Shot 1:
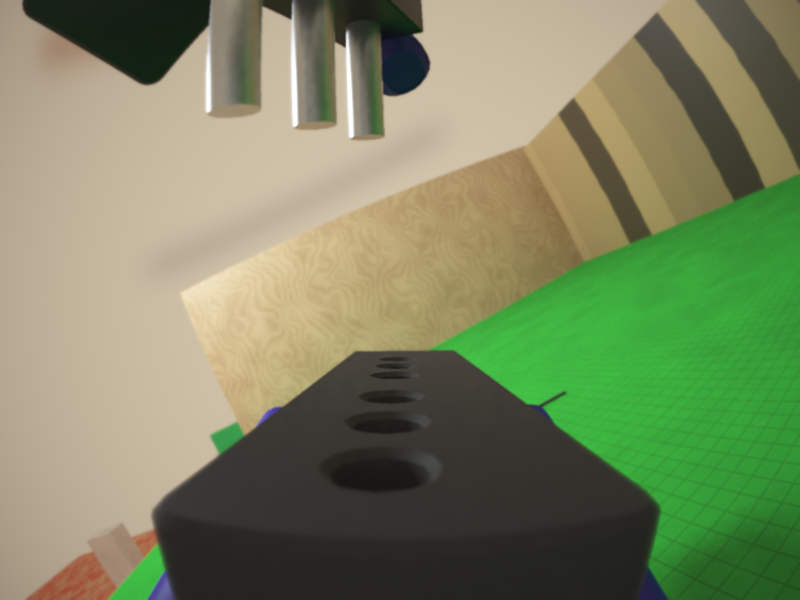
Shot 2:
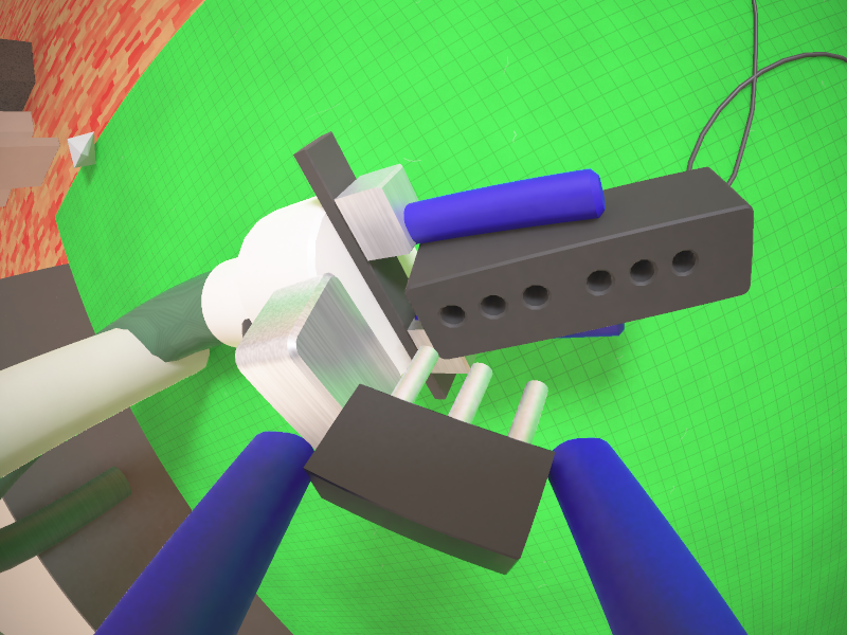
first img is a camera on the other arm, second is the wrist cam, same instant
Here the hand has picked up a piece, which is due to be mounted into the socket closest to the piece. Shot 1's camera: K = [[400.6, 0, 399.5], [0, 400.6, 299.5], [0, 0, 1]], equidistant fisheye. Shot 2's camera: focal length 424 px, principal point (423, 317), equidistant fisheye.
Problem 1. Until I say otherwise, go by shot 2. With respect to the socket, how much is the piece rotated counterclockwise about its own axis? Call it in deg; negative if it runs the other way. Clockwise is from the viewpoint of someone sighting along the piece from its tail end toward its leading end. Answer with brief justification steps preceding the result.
Across its leading end, its midline runs from (419, 350) to (547, 391)
Matched to the socket, that would run from (425, 368) to (547, 372)
So it's rolled about 23° clockwise
=> -23
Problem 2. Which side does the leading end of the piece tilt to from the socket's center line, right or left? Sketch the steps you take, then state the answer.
Leading end at (481, 370)
30 mm back along its center line: (422, 497)
If it were straight, that would be at (469, 503)
The difference has a component of 49.1 px left
At about 6.01 px/mm, that's 49.1 / 6.01 = 8.2 mm
Its tail end leans asin(8.2 / 30) = 16° that way, so its leading end points right
=> right
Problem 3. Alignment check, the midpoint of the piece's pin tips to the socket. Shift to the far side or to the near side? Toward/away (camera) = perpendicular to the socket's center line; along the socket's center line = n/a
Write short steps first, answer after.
Shot 2: leading end at (481, 370), socket at (493, 307)
Shot 1: leading end at (315, 126), socket at (387, 421)
Let g be the gap along the axis, d the offset away from shot 2's camera, and s the offset to the right in shot 2
s ≈ -1.9 mm
In shot 2 it looks 13.2 mm out along the axis: 0.62 g + 0.78 d + 0.01 s = 13.2
In shot 1 it looks 29.9 mm out along the axis: 0.96 g - 0.1 d + 0.25 s = 29.9
Solving: g = 30.9 mm, d = -7.6 mm
=> far side
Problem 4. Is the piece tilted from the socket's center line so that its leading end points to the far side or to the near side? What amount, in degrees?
near side, 4 deg
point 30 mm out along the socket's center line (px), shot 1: (385, 125)
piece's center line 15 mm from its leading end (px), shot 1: (313, 5)
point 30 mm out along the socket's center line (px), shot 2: (489, 391)
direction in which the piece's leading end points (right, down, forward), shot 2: [0.41, -0.65, 0.64]
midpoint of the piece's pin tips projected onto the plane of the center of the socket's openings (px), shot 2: (487, 284)
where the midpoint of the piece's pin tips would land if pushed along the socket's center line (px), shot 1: (312, 418)
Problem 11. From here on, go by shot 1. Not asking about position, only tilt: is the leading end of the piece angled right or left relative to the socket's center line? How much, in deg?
right, 4 deg
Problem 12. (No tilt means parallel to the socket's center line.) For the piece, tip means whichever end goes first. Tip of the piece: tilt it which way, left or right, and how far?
4° to the left
